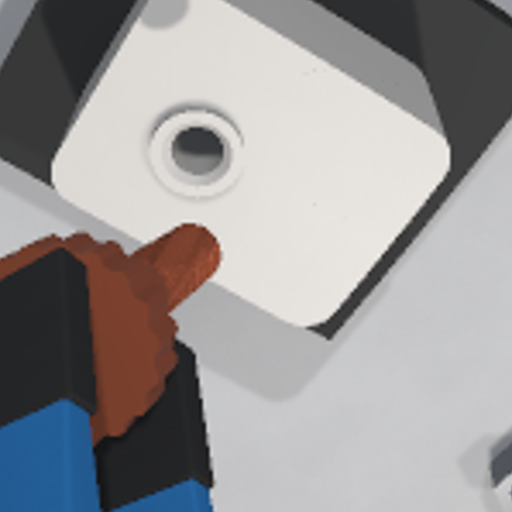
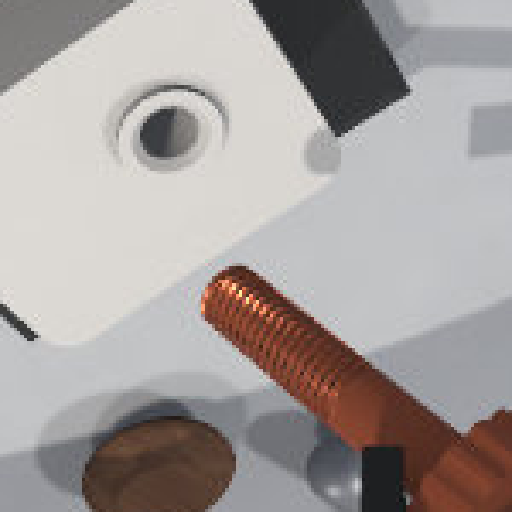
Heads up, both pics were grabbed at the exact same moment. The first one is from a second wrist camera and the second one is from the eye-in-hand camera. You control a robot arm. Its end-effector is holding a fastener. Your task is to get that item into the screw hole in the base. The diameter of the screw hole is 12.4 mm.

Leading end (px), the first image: (192, 252)
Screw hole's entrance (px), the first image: (196, 154)
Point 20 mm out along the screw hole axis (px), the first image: (190, 195)
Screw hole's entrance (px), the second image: (171, 138)
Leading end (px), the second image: (226, 293)
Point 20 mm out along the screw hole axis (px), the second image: (191, 193)
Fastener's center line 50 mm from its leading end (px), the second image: (437, 465)
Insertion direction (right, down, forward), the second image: [-0.41, -0.66, 0.63]
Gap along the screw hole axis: 45.9 mm
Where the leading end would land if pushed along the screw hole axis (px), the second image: (173, 150)
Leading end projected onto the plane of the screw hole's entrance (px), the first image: (207, 148)
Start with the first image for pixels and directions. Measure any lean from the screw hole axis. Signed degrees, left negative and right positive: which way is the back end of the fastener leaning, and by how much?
-14°
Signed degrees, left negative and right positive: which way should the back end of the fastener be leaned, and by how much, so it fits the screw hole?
+14°
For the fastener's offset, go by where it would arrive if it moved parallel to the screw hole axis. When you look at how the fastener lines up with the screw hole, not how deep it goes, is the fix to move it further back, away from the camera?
Yes
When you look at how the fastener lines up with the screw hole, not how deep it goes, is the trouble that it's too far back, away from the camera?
No
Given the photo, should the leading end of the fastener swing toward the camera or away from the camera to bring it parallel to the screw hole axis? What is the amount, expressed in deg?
Toward, 17°
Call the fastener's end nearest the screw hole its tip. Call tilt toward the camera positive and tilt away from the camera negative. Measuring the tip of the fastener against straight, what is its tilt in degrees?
-17°
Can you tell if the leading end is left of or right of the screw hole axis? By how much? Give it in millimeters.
Right, 2.2 mm
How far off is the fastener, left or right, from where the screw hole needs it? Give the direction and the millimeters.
2.2 mm right
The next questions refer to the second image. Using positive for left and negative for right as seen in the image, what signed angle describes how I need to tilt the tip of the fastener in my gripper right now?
-22°
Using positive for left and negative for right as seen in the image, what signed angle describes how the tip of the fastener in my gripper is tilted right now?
22°
